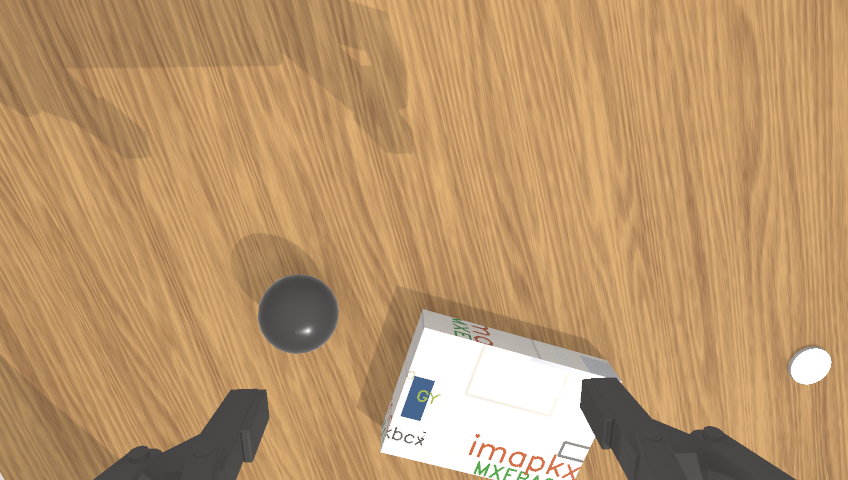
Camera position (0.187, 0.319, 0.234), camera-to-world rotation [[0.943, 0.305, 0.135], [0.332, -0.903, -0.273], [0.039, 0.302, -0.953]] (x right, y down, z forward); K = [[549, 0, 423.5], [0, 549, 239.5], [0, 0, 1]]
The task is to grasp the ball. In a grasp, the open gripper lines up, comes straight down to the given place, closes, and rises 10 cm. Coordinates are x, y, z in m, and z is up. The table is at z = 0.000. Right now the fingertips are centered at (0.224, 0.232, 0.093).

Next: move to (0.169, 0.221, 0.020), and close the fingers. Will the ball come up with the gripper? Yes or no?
No

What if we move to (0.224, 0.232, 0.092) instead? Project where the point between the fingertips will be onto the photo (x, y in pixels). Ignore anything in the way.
(425, 396)

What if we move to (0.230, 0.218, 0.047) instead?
(422, 363)
